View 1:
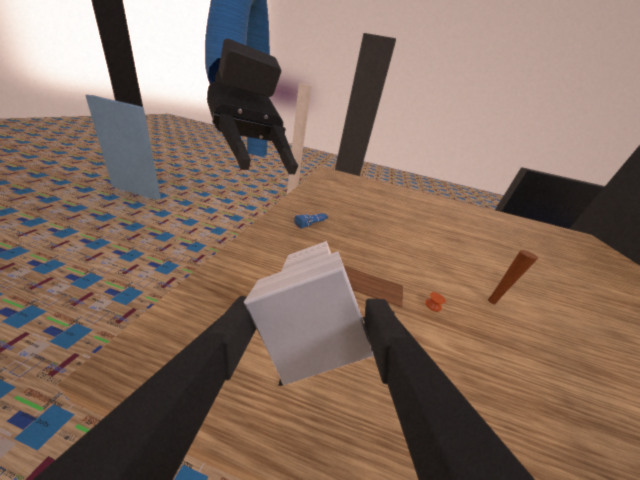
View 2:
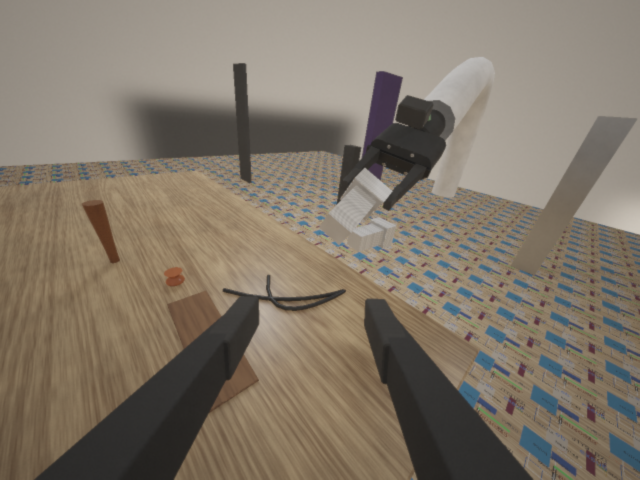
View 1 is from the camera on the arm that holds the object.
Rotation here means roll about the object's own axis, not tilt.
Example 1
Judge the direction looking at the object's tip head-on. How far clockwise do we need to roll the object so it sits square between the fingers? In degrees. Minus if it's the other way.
-20.9
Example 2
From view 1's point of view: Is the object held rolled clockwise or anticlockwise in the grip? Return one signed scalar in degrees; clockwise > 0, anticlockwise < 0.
-20.9
